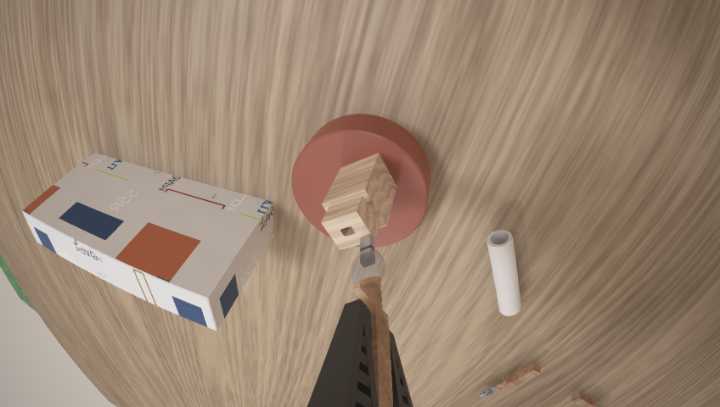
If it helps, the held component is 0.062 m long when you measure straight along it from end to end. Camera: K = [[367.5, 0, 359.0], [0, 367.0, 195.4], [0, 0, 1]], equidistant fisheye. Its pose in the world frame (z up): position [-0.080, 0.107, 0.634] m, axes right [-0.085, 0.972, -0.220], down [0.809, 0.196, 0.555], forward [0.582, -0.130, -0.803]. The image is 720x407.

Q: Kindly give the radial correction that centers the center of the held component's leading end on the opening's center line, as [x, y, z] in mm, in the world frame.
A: [-0.7, -7.1, 0.0]
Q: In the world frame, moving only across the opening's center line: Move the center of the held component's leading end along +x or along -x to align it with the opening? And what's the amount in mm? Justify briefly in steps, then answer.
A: Move right ≈ -7.1 mm, along [0.17, 0.99, 0.00]
Move farther from the camera ≈ 0.5 mm, along [0.99, -0.17, 0.00]
x: -7.1 × 0.17 + 0.5 × 0.99 = -0.7 mm
Answer: 0.7 mm -x
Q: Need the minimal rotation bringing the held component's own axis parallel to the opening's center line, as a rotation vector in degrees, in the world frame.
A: [13, 0, 0]
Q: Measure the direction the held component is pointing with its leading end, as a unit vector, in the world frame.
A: [0.00, -0.23, -0.97]
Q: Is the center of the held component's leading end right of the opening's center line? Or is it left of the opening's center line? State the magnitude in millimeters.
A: 7.1 mm right
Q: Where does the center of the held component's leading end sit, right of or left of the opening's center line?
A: right
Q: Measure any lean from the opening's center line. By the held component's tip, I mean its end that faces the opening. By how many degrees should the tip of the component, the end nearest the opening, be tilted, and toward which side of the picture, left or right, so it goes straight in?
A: 13° to the right
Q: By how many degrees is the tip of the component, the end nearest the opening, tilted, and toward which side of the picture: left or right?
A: 13° to the left
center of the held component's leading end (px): [367, 238]
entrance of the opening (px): [347, 231]
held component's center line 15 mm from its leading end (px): [367, 270]
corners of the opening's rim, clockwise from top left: [339, 229], [351, 226], [355, 233], [344, 236]
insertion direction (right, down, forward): [0.22, -0.55, 0.80]
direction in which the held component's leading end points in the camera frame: [0.00, -0.59, 0.81]
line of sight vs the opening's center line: 42°
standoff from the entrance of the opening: 0.7 mm
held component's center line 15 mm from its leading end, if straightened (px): [357, 268]
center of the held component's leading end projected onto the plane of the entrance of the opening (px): [367, 237]
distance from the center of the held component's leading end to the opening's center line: 7.1 mm
